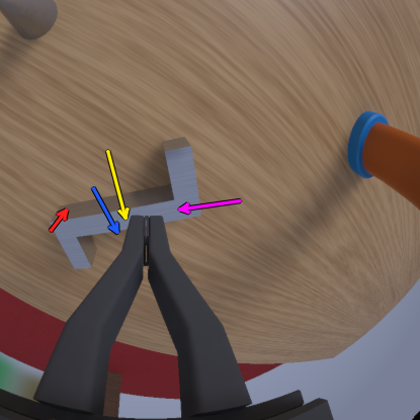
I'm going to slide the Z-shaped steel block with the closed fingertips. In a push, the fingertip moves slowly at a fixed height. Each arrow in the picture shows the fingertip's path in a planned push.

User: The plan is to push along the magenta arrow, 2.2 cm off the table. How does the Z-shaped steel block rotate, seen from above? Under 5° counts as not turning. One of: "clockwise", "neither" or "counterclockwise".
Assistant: neither
